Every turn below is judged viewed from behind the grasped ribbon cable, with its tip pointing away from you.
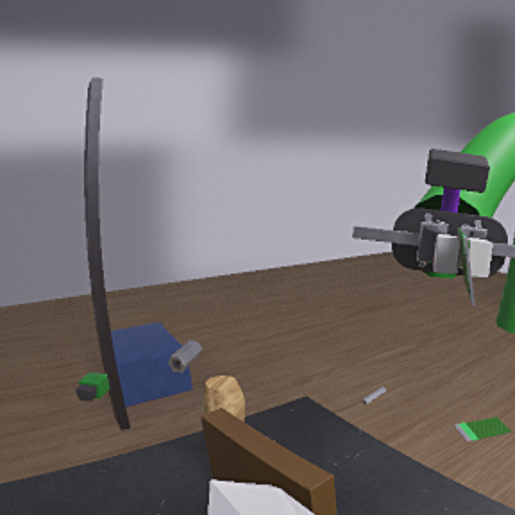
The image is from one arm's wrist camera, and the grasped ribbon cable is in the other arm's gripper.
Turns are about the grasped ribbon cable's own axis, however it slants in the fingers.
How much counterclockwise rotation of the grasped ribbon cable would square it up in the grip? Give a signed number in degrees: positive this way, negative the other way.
15.0

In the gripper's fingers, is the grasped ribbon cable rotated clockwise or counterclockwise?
Clockwise
